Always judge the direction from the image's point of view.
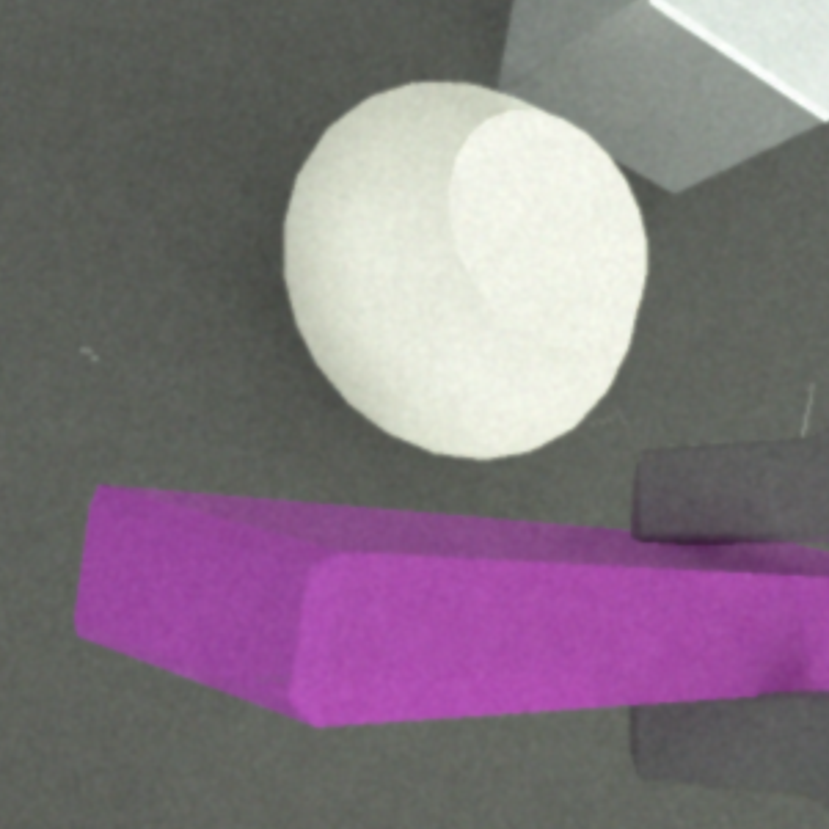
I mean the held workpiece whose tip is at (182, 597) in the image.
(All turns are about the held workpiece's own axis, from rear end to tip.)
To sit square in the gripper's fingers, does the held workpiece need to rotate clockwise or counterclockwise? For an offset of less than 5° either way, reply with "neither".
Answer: Counterclockwise
